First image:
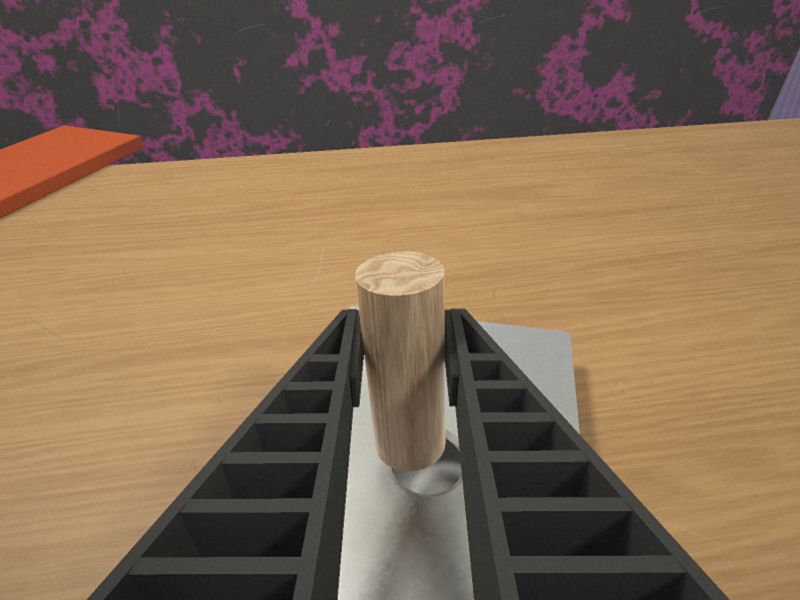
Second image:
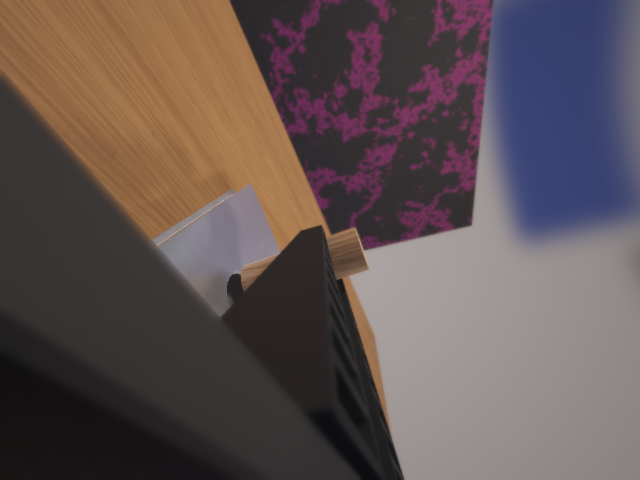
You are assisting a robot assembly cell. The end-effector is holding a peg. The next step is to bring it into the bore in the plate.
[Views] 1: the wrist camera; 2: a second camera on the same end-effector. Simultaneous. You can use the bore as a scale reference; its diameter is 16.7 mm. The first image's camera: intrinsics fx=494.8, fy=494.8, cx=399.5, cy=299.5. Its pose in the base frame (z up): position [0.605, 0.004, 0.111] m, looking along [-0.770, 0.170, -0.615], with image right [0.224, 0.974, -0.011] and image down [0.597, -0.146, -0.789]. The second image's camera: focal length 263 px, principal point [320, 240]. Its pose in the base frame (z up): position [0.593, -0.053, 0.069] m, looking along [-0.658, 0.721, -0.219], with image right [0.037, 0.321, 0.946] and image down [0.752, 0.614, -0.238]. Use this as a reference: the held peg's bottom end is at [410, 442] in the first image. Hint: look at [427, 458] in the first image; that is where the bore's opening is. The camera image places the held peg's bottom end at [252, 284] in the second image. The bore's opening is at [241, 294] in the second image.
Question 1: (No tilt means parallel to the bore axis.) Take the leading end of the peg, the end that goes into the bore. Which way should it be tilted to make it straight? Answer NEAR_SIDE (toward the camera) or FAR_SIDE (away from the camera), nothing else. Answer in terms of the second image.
FAR_SIDE
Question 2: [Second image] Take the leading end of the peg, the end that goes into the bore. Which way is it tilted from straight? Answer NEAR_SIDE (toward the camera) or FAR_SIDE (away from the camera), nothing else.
NEAR_SIDE
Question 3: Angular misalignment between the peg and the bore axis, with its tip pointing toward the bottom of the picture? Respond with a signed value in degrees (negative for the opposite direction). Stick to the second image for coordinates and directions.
+5
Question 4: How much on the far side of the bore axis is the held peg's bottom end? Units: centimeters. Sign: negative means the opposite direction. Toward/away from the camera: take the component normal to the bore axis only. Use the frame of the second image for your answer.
-0.29
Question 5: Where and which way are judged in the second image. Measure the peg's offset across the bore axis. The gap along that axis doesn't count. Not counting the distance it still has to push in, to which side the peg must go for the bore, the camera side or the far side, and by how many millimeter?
To the far side, 2.9 mm.
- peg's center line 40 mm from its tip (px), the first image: [400, 285]
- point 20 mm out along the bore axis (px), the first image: [429, 400]
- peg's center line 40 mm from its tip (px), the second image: [354, 250]
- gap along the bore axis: 0.68 cm
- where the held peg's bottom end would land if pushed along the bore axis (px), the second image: [236, 288]
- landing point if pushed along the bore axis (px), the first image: [409, 460]
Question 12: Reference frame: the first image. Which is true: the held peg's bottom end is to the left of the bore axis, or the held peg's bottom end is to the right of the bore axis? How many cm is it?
left, 0.39 cm
